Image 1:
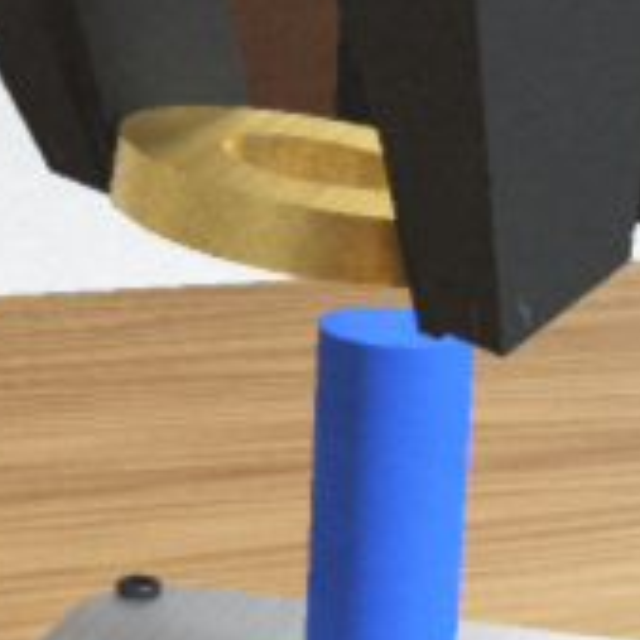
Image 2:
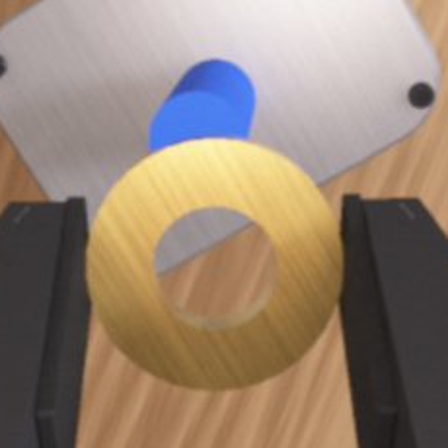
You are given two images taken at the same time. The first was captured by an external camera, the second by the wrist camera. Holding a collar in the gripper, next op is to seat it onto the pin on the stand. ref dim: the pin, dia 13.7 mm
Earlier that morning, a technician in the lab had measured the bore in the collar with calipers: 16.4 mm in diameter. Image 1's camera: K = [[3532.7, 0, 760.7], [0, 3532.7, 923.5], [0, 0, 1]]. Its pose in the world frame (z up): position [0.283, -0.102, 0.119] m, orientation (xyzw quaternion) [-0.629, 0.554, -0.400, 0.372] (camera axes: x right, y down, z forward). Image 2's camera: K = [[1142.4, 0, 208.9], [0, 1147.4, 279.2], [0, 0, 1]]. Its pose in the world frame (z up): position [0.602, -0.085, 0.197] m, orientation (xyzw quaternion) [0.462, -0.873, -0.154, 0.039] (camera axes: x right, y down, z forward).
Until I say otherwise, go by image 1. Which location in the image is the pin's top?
(396, 326)
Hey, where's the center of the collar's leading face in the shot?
(313, 230)
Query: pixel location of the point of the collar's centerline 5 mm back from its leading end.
(322, 170)
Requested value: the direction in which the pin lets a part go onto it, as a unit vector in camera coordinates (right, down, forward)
[-0.09, 0.91, 0.40]
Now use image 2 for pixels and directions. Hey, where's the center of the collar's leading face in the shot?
(214, 259)
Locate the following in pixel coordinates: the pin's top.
(197, 140)
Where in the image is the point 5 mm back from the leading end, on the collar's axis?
(214, 267)
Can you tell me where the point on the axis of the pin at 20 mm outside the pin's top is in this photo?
(183, 171)
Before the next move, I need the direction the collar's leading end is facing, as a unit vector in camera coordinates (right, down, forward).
[-0.01, -0.24, 0.97]
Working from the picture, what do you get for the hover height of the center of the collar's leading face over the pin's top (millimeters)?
11 mm
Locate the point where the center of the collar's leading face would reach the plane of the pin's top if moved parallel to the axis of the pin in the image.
(219, 237)
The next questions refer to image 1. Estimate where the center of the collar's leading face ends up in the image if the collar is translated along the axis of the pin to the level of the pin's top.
(308, 358)
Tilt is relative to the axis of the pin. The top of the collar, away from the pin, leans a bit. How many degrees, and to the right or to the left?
6.2° to the right
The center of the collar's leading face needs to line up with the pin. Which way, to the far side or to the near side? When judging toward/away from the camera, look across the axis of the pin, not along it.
far side
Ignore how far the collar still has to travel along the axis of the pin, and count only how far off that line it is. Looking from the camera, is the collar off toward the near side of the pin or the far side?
Near side
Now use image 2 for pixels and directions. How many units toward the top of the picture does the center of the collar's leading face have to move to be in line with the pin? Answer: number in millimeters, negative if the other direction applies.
14
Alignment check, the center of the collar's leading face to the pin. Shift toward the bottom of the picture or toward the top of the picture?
up
